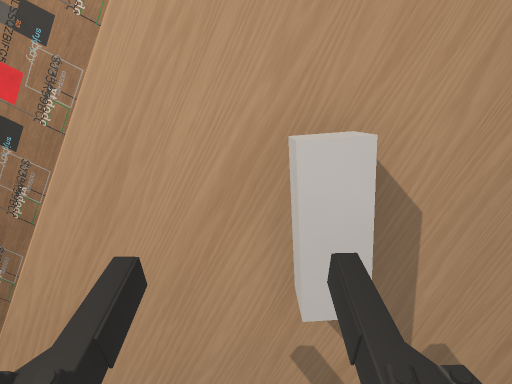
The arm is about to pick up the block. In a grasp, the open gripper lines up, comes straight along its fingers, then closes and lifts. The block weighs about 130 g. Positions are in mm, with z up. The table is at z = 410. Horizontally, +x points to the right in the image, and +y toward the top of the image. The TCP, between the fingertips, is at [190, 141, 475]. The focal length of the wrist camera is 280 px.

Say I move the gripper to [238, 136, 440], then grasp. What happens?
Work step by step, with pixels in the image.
Open fingertips: [255, 244] and [399, 242]
Their height above the table: 30 mm
Way in: clear.
The fingers overlap it by 7 mm from their tips.
Width at the pads: 39 mm
Once gripped, the pads press on it head-on.
Weight: about 130 g
Center of mass: [328, 225]
The pads can hold that.
Answer: It's held firmly, and lifts cleanly.

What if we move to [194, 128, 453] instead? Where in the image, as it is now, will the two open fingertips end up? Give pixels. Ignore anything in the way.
[171, 269] and [325, 267]

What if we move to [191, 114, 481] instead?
[146, 333] and [330, 330]

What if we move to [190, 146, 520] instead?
[77, 340] and [371, 336]

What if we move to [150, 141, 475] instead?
[52, 271] and [237, 268]
